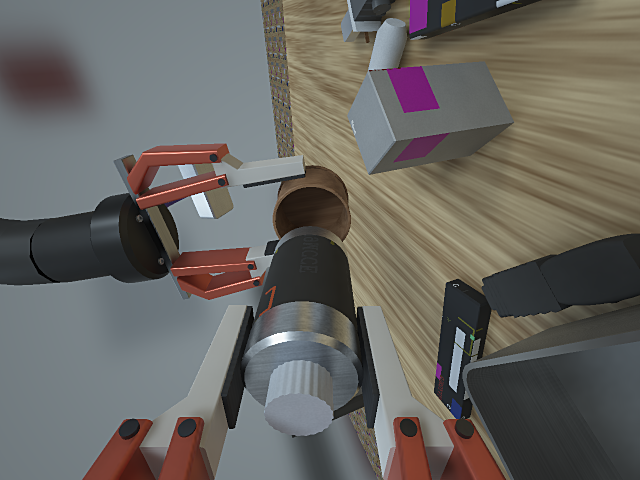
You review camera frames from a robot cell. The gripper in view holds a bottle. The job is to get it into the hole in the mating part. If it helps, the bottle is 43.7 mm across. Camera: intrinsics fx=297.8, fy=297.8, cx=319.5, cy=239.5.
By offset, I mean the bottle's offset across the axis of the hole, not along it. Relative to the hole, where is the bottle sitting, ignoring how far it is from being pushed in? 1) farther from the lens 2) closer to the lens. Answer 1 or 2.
1
